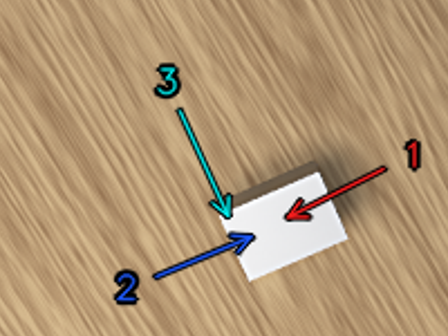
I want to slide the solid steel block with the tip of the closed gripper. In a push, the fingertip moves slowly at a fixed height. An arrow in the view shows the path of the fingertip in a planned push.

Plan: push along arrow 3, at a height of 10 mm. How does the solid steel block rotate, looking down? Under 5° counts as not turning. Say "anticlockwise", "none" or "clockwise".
anticlockwise
